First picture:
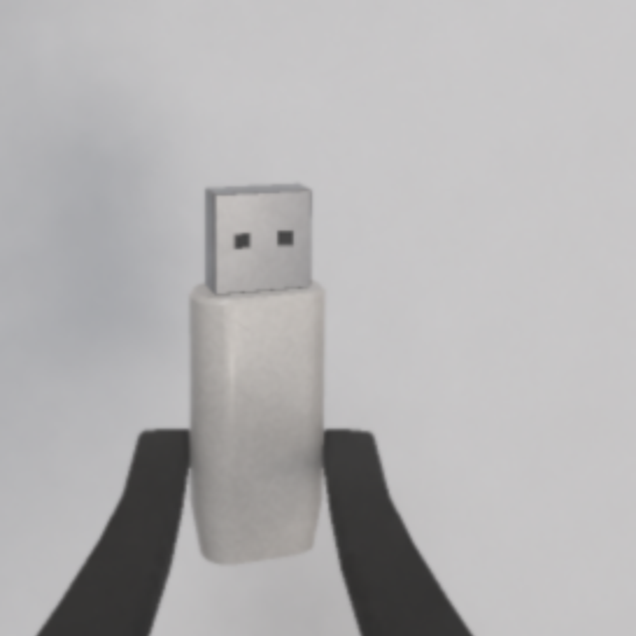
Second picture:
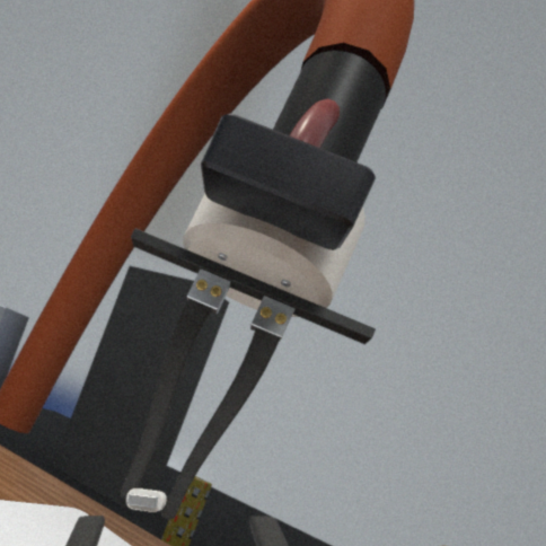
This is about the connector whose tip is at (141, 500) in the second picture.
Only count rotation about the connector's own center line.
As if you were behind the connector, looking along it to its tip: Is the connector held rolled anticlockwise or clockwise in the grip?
Clockwise

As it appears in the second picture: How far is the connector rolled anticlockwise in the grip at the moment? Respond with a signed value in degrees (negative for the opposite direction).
18

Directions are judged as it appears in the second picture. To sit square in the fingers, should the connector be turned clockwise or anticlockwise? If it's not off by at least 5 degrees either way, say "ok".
Clockwise

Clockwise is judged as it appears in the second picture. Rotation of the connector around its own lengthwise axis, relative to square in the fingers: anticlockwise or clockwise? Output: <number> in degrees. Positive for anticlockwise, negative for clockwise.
18
